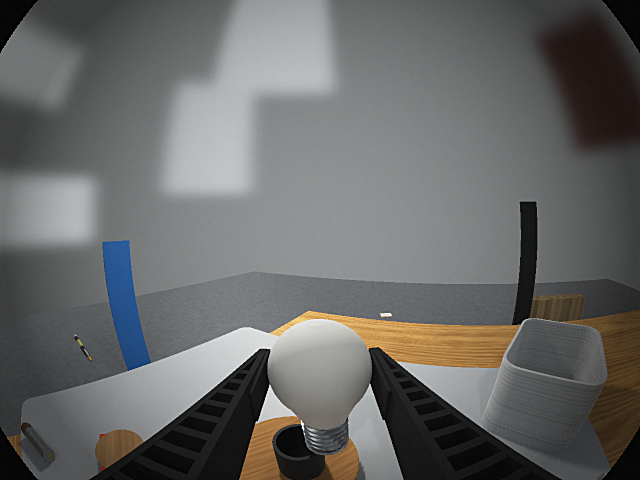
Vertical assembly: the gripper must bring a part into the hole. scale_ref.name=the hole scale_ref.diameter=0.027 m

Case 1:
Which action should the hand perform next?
Swing the part's back end 3 degrees to the right, pivoting on its bottom. Shift the part 17.0 mm to the left and 3.3 mm further from the camera. Then guide it straight in.

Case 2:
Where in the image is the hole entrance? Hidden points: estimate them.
(298, 441)

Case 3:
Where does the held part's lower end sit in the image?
(327, 440)

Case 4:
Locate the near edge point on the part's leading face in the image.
(329, 454)

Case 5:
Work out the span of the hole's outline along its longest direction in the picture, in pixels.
45

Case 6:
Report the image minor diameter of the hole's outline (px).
31

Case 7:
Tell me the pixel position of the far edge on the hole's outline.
(297, 426)

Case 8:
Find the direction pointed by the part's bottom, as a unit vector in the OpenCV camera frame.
[0.07, 1.00, 0.02]

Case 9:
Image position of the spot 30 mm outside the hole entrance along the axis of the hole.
(293, 409)

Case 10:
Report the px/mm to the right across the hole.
1.7

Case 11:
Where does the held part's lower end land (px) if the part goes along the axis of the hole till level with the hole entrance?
(327, 443)
